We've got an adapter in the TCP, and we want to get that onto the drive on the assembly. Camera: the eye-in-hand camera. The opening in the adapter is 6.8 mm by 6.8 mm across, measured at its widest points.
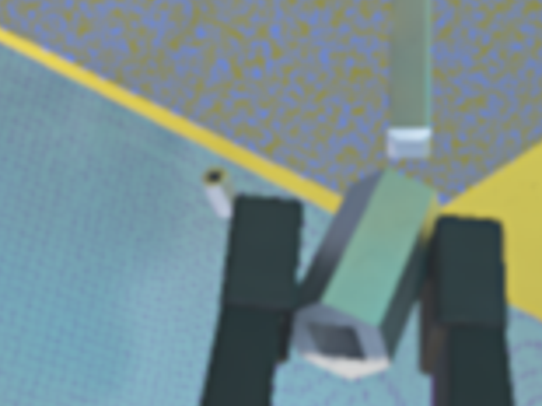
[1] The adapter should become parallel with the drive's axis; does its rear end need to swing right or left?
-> Right
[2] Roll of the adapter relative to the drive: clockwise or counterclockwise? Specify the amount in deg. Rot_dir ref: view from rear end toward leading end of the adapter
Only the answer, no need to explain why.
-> 12° counterclockwise
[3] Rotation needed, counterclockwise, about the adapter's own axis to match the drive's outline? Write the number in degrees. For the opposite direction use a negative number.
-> -12
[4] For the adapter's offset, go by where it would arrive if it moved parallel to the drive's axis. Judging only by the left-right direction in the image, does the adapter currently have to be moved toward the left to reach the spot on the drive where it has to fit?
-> No
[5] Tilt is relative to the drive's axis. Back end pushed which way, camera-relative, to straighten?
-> Away from the camera.
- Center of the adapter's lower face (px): [398, 205]
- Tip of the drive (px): [409, 149]
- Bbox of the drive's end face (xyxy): [391, 138, 427, 160]
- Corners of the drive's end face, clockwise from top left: [391, 138], [426, 138], [427, 160], [392, 160]
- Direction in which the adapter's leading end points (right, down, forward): [0.28, -0.68, 0.68]
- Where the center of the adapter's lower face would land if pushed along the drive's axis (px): [399, 146]
